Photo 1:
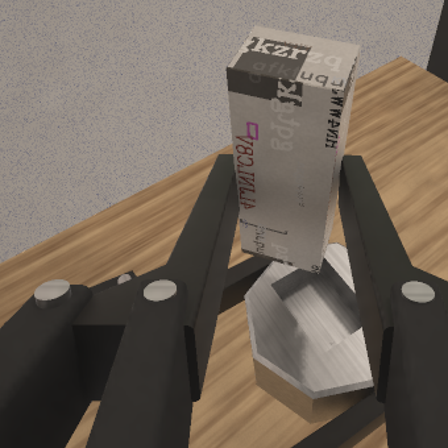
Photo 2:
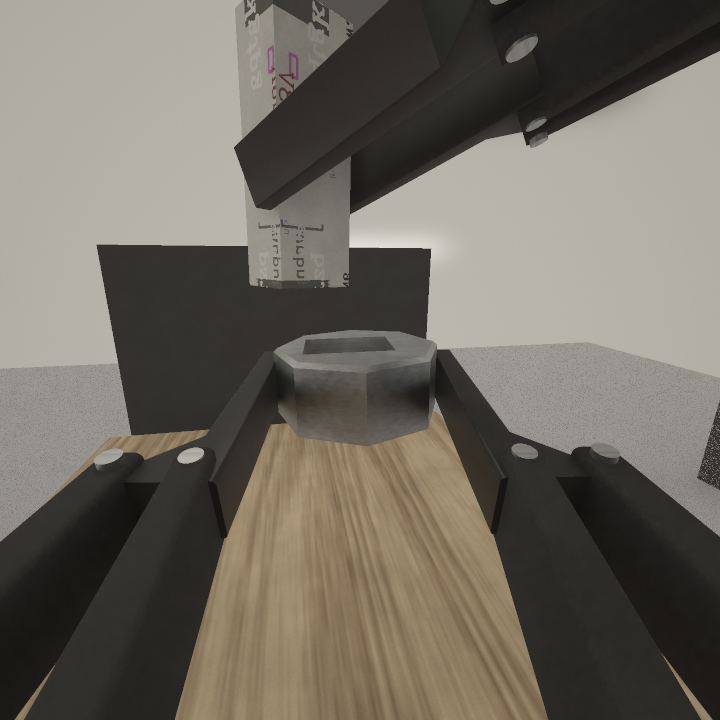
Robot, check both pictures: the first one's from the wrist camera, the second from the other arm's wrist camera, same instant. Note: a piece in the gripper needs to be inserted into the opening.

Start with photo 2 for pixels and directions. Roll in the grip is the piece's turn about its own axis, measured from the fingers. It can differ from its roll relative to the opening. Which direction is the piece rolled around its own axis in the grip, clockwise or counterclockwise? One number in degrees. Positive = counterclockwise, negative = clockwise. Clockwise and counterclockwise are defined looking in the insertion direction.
-17
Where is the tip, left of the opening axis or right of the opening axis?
Left
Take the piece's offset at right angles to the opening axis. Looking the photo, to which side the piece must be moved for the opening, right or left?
Right
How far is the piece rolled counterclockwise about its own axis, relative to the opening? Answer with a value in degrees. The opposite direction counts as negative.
39
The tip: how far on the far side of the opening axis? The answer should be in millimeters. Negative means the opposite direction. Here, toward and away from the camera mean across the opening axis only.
-4
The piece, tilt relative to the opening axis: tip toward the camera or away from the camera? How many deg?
0 degrees
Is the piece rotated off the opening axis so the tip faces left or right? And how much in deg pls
Left, 3 degrees
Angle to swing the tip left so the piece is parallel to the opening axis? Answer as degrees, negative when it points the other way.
-3
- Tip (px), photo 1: (288, 240)
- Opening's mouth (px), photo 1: (321, 300)
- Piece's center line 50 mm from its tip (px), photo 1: (293, 112)
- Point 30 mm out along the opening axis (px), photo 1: (327, 243)
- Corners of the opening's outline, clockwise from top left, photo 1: (270, 284), (322, 254), (375, 317), (321, 355)
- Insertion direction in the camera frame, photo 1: [0.00, 0.72, 0.69]
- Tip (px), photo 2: (300, 286)
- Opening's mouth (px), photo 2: (347, 344)
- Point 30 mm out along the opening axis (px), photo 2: (344, 246)
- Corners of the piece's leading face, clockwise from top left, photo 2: (249, 285), (314, 283), (348, 286), (281, 289)
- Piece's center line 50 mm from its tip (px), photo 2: (296, 86)
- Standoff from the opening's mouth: 19 mm
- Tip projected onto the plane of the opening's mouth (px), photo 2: (304, 349)
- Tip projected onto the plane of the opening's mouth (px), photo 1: (288, 275)
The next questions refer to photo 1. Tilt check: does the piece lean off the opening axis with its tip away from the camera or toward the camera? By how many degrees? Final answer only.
Away, 2 degrees
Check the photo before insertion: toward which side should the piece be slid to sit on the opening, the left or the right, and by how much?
The right, 11 mm
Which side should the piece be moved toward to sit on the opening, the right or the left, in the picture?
right
